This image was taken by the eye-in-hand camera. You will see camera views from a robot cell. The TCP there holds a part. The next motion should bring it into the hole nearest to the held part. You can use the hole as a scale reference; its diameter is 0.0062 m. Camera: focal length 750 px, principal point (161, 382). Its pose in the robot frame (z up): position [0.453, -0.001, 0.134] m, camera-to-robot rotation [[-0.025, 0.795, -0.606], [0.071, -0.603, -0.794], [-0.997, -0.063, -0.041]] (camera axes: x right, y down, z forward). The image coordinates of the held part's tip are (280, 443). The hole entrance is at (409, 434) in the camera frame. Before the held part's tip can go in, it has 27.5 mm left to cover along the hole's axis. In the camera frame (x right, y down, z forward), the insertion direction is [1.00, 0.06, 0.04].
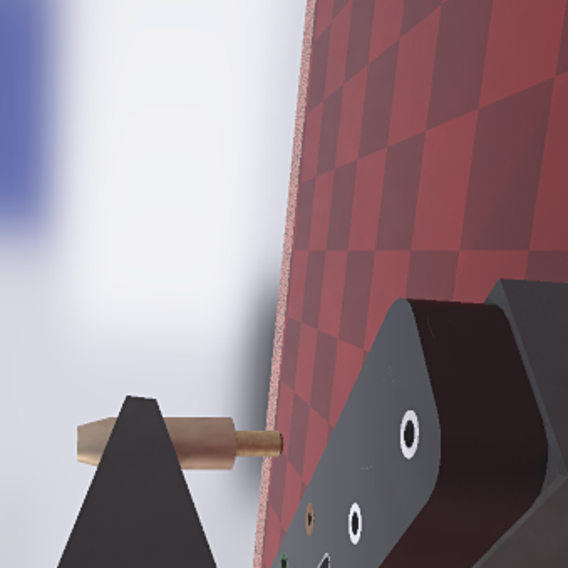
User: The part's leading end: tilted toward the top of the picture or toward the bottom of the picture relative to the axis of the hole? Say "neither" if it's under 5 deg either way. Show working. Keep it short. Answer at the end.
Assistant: Leading end at (280, 443)
30 mm back along its center line: (140, 443)
If it were straight, that would be at (140, 435)
The difference has a component of 8.3 px toward the bottom of the picture
At about 4.79 px/mm, that's 8.3 / 4.79 = 1.7 mm
Its rear end leans asin(1.7 / 30) = 3° that way, so its leading end points toward the top of the picture
So: neither
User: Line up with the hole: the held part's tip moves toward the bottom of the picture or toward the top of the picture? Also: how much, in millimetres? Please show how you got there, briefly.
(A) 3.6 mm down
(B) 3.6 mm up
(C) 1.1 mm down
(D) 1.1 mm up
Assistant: Leading end at (280, 443), hole at (409, 434)
Gap along the axis ≈ 27.5 mm
Pushed straight in, it lands at (408, 451)
Its miss has a component of 17.0 px toward the bottom of the picture
Scale that way ≈ 4.68 px/mm
Offset = 17.0 / 4.68 = 3.6 mm
So: B
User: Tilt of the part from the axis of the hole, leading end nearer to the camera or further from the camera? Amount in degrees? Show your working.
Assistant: If it were straight, the part would be seen about 78° from end-on
It's seen about 74° from end-on
Its rear end leans 78 - 74 = 4° nearer to the camera, so its leading end points further from the camera
So: Further, 4 deg
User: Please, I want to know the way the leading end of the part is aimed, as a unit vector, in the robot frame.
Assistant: [-0.10, -0.04, -0.99]
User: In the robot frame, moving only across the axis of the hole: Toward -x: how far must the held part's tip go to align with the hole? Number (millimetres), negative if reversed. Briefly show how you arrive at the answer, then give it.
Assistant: Move toward the bottom of the picture ≈ -3.6 mm, along [0.83, -0.56, 0.00]
Move further from the camera ≈ -0.2 mm, along [-0.56, -0.83, 0.00]
x: -3.6 × 0.83 + -0.2 × -0.56 = -2.9 mm
So: 2.9
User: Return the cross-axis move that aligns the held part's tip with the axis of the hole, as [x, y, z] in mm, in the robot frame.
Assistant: [-2.9, 2.2, 0.0]
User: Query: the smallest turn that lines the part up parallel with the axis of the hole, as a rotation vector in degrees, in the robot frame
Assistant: [2, -5, 0]
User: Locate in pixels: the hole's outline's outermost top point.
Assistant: (410, 419)
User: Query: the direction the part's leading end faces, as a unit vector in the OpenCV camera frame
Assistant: [0.99, 0.01, 0.13]
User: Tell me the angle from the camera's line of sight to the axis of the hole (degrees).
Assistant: 69 deg
